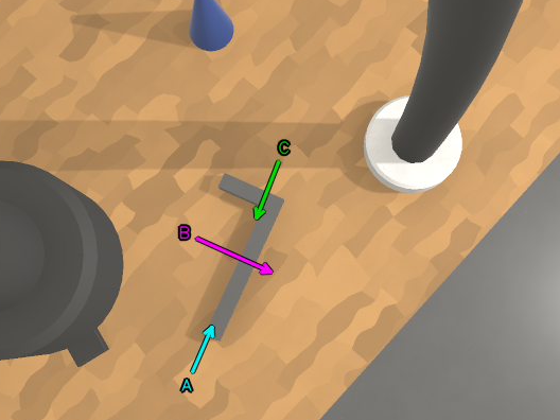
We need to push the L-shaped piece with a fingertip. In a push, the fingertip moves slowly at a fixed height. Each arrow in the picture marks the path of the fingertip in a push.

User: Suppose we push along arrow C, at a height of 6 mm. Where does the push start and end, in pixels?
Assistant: From [278, 161] to [256, 217]

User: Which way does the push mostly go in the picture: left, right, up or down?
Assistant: down

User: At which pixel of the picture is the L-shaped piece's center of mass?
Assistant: [245, 247]

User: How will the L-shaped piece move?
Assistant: It slides along with almost no turn.
